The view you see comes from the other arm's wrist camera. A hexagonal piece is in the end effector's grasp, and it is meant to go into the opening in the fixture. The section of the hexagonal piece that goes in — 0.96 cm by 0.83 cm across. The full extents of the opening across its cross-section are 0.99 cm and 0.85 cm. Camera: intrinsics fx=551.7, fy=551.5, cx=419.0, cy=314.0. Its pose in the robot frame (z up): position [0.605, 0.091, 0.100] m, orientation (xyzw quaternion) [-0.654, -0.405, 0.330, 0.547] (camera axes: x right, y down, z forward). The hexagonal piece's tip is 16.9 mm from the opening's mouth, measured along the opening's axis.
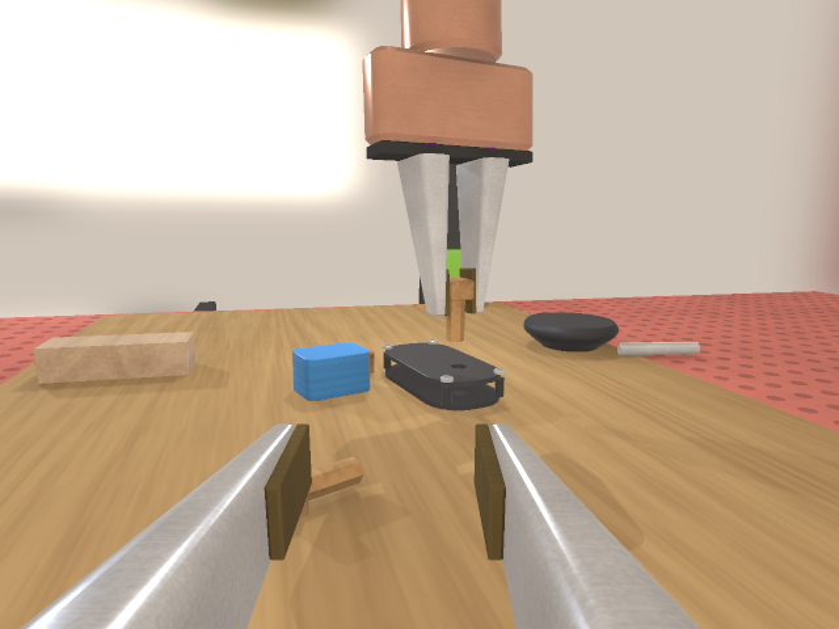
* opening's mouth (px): (458, 366)
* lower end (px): (455, 340)
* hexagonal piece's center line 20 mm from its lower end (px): (455, 303)
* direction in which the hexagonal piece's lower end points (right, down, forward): [-0.01, 0.98, 0.20]
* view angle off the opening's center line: 74°
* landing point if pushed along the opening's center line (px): (454, 370)
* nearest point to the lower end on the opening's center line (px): (459, 336)
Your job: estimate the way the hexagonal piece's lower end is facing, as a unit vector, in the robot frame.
[-0.01, 0.01, -1.00]
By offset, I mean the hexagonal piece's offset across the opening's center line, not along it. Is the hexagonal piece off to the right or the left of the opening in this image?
The left
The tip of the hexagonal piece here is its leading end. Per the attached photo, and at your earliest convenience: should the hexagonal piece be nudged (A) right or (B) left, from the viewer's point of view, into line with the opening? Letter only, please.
A
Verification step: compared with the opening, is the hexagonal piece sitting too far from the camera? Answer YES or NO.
NO
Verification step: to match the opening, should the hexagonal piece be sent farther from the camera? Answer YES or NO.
YES
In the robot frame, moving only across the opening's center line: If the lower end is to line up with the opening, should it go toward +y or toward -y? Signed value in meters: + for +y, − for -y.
0.0063
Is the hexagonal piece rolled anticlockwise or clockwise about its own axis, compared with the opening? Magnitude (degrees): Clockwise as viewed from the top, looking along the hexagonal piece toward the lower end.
Hard to tell from this view: somewhere between 8° clockwise and 26° anticlockwise. I'd look again from closer, or from another side.
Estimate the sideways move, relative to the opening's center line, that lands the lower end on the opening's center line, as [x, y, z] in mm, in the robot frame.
[-6.2, 6.3, 0.0]
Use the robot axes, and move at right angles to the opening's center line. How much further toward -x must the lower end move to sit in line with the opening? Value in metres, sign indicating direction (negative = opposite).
0.0062
